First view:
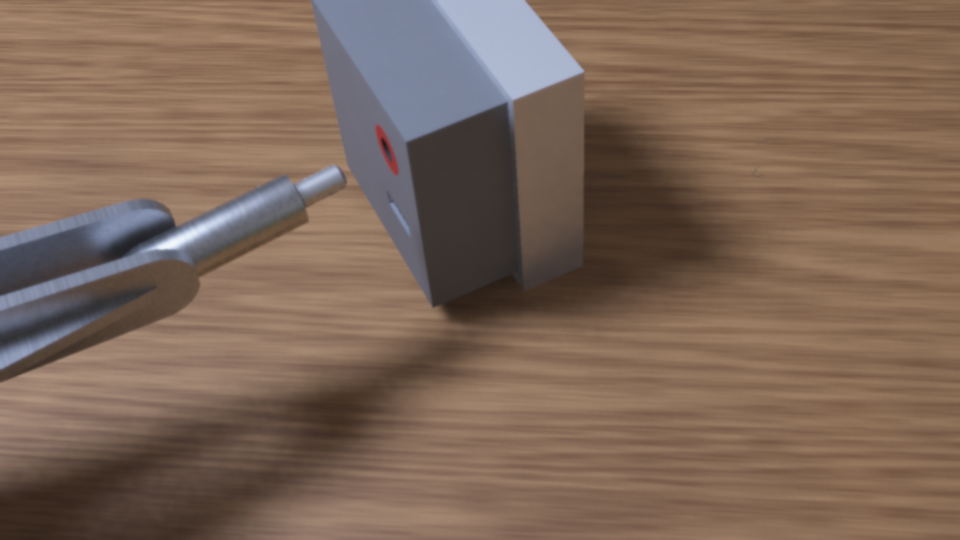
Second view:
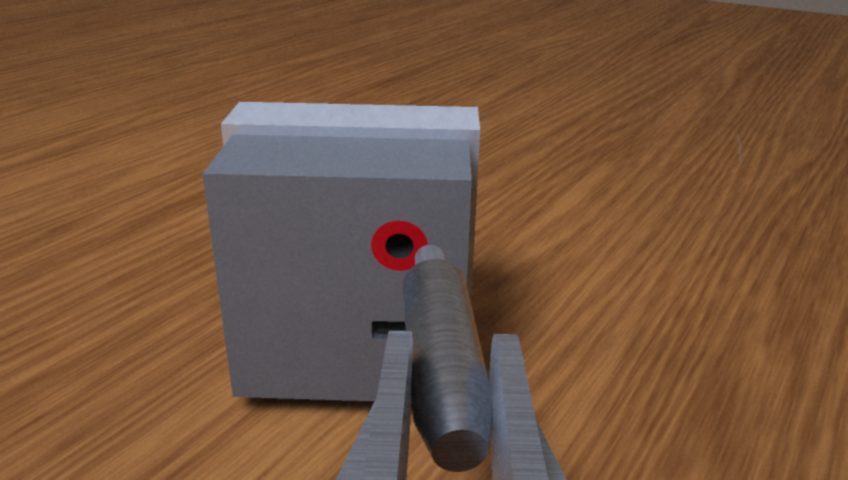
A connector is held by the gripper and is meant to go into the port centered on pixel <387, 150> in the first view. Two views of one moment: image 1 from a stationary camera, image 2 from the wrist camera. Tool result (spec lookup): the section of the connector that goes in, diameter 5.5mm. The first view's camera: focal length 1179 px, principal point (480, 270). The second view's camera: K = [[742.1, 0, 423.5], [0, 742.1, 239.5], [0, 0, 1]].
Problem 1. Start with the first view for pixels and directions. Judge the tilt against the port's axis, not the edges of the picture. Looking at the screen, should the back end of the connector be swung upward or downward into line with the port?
upward

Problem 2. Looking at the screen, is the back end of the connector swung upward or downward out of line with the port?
downward

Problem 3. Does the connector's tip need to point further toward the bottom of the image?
Yes

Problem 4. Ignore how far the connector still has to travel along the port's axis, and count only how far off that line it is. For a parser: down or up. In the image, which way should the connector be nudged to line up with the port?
up

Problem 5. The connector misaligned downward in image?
Yes

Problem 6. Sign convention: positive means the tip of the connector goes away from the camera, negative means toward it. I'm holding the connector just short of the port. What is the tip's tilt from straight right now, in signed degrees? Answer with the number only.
3.6

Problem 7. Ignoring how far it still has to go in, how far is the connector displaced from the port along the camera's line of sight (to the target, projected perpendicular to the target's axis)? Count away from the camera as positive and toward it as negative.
-7.8 mm

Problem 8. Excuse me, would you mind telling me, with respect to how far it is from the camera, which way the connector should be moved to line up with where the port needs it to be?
Farther from the camera
